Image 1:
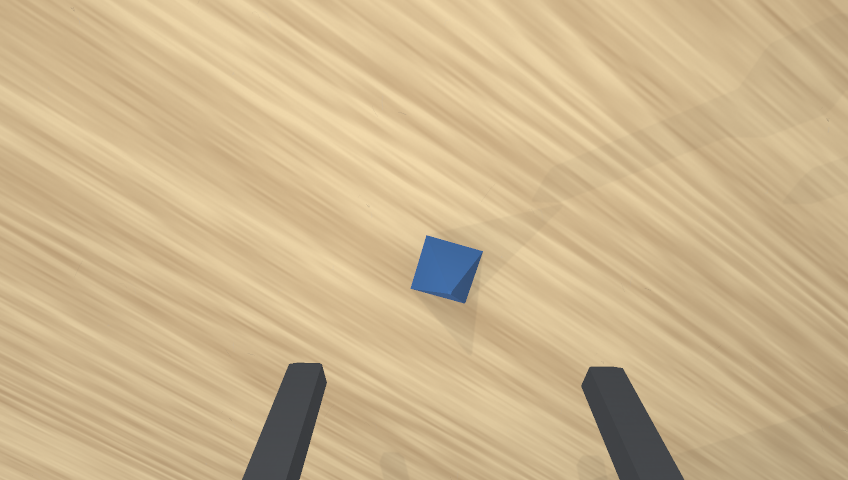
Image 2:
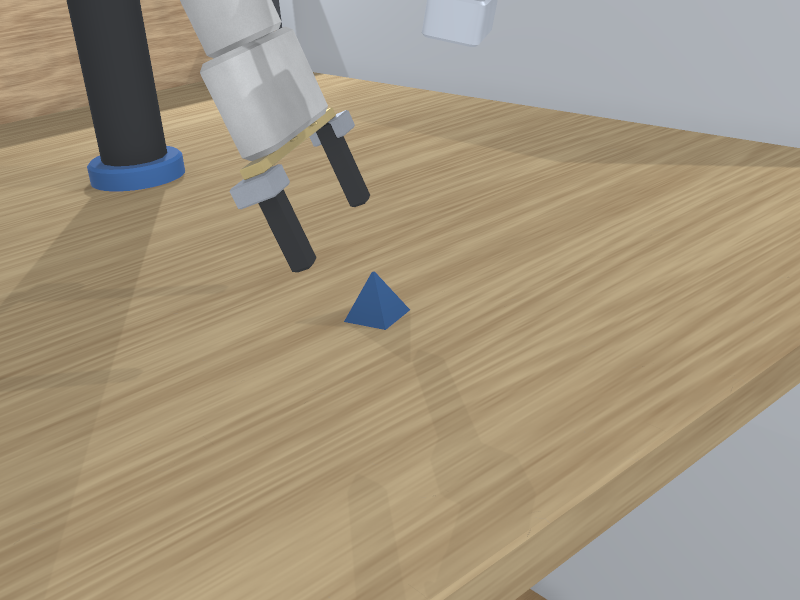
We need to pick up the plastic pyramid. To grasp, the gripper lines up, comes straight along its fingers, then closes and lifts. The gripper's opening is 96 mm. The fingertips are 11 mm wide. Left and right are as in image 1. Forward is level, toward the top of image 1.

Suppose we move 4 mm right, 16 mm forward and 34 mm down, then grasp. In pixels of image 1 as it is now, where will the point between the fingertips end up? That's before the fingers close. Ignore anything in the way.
[456, 294]

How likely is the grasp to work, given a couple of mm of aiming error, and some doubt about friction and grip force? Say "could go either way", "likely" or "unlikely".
could go either way
